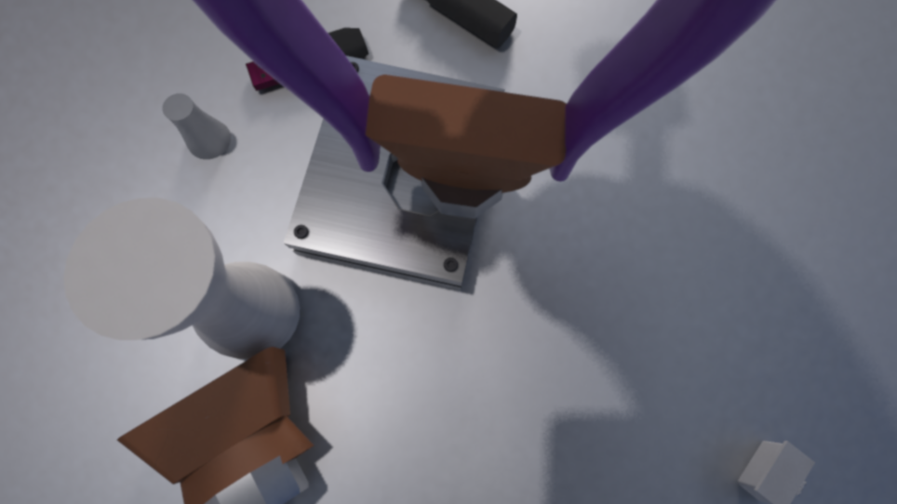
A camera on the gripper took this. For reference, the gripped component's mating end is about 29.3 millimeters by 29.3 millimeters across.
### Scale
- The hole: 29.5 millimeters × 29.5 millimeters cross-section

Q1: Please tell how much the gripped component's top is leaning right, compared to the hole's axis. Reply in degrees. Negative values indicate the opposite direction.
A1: 0
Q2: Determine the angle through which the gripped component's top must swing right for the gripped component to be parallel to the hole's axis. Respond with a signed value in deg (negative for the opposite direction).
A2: 0
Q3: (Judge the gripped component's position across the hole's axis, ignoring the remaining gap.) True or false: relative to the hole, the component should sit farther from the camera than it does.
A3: True
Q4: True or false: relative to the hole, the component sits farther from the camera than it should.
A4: False
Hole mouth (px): (423,176)
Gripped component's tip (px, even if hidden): (463,180)
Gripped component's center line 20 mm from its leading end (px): (465,158)
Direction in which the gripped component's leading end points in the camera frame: [-0.03, 0.27, 0.96]
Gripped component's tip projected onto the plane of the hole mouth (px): (463,192)
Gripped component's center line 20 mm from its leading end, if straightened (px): (465,158)
